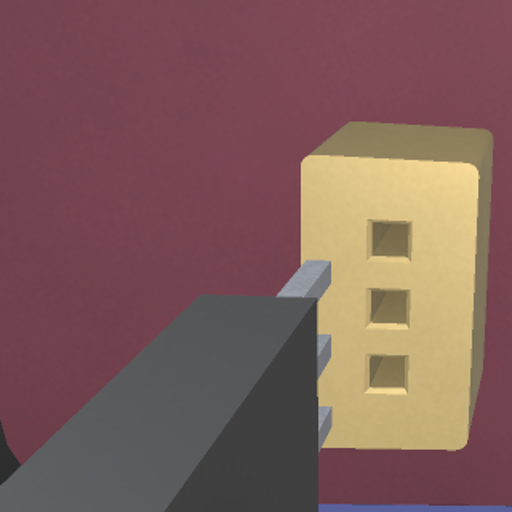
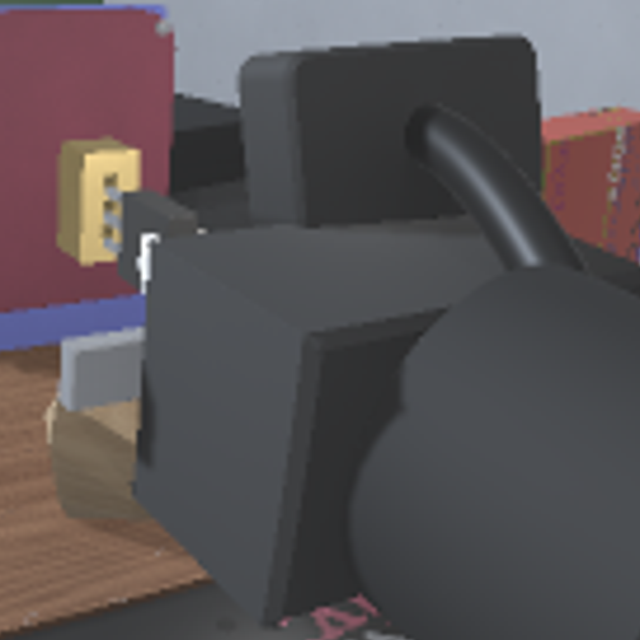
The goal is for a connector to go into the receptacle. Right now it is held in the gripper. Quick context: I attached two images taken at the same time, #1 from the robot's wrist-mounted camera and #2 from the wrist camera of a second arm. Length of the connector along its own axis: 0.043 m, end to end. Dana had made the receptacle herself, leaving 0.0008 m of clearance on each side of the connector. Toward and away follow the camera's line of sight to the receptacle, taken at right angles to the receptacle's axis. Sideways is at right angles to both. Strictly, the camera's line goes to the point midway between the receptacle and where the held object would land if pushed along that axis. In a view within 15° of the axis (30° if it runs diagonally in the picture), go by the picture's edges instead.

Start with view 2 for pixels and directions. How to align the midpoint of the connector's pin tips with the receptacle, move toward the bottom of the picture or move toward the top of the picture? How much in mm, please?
2.9 mm up

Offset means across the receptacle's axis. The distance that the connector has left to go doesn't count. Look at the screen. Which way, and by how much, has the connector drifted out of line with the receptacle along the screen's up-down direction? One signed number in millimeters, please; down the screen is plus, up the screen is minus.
+2.9 mm

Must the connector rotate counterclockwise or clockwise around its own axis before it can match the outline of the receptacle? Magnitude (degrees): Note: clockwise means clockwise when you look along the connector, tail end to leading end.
0.5° clockwise

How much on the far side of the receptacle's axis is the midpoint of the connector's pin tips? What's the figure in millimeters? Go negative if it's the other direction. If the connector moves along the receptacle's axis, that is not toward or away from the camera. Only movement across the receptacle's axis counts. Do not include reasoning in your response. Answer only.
-4.1

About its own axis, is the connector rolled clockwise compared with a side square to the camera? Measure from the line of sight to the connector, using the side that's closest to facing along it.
no
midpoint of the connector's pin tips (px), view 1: (319, 345)
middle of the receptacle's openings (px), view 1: (387, 309)
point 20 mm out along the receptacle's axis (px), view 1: (338, 405)
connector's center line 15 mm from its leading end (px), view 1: (266, 429)
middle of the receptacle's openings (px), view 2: (109, 207)
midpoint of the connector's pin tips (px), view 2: (107, 217)
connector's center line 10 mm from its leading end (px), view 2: (123, 226)
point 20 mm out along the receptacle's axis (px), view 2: (141, 225)
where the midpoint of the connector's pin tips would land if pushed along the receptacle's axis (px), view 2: (95, 209)
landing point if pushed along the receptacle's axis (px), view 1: (341, 309)
